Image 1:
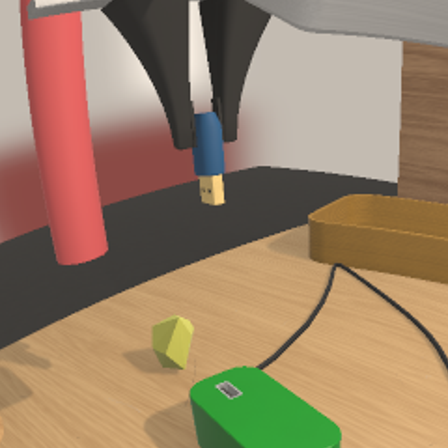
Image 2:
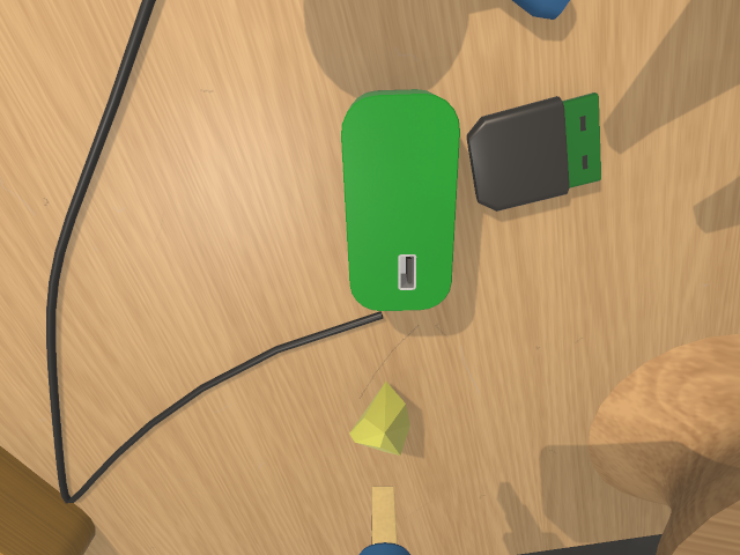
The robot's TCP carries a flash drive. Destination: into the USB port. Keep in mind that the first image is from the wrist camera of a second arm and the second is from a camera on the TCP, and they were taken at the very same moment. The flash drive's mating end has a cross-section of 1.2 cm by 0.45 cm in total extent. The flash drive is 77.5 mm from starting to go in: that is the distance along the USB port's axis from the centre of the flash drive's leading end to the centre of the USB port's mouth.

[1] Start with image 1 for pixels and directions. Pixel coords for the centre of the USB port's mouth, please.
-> (228, 389)
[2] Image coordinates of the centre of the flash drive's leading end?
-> (213, 202)
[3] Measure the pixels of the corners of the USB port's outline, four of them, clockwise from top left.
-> (217, 386), (226, 382), (240, 393), (231, 397)
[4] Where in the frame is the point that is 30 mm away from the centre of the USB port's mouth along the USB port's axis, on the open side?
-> (221, 327)
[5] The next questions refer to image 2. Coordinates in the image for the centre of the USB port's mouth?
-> (407, 272)
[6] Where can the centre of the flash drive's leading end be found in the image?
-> (382, 504)
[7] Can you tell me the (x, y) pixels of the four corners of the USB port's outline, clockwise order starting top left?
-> (400, 256), (414, 256), (413, 287), (400, 288)
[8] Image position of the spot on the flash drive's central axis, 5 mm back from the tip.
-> (383, 527)
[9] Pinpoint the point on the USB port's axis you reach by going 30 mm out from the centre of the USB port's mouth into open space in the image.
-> (414, 316)
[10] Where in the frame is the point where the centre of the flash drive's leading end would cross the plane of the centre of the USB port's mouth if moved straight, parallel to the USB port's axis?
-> (378, 314)
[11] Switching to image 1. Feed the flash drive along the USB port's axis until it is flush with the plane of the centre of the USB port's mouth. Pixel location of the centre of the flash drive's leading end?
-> (229, 367)
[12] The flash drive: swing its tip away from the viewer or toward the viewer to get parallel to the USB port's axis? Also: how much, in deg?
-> Away, 1 degree
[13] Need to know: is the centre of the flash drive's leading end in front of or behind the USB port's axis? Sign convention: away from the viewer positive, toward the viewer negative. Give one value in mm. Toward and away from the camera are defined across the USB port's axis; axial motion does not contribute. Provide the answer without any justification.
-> 19.6
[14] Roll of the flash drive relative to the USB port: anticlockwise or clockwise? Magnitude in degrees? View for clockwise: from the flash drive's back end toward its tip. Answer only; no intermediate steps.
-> Clockwise, 2 degrees
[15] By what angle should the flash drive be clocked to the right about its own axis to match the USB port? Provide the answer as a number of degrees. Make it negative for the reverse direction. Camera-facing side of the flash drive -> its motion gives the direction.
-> 2
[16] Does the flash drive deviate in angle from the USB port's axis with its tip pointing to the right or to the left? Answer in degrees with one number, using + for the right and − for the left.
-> 1
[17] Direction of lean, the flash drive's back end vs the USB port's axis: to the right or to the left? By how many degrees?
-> Left, 1 degree
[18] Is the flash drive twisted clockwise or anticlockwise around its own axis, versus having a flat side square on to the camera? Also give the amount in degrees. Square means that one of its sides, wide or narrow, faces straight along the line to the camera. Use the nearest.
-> Unclear from this view: probably between 1 degree anticlockwise and 30 degrees anticlockwise. A closer look or another angle would help.
